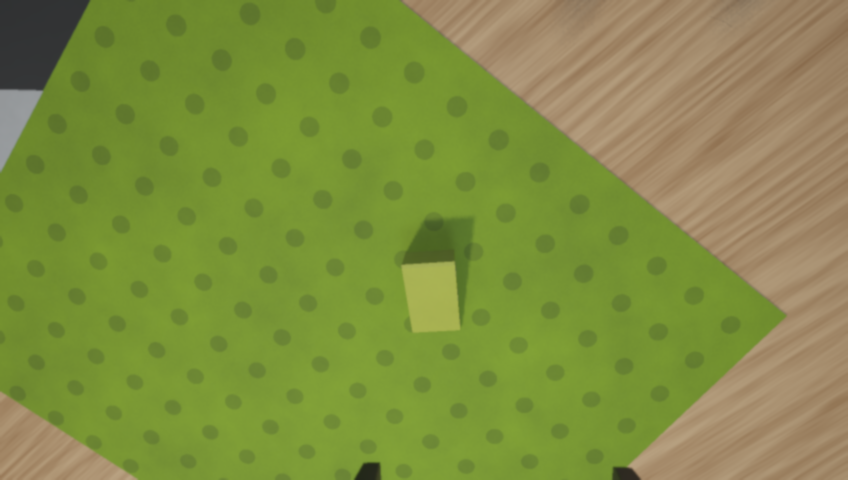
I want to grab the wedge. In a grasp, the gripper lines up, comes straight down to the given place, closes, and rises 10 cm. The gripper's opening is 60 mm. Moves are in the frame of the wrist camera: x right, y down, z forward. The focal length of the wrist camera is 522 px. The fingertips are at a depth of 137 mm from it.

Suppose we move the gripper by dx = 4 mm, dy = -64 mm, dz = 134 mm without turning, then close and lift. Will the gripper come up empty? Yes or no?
Yes
